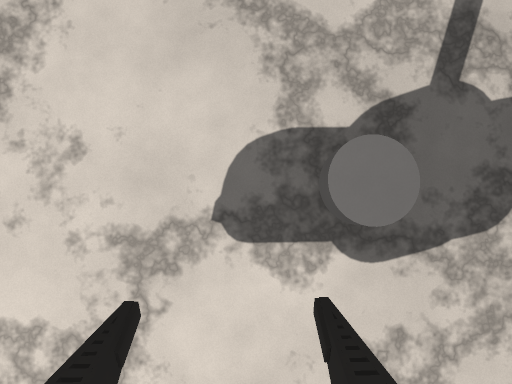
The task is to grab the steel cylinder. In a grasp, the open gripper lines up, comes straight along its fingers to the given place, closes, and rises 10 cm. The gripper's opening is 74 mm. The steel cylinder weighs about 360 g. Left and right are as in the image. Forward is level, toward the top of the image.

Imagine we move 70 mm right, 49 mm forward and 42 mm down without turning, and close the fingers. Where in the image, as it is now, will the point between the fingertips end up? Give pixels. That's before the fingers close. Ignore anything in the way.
(358, 196)

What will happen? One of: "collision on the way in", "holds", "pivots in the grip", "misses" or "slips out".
holds

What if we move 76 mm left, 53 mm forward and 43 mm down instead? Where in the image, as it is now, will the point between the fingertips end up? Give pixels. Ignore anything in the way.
(94, 189)

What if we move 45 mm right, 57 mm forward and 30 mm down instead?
(317, 180)
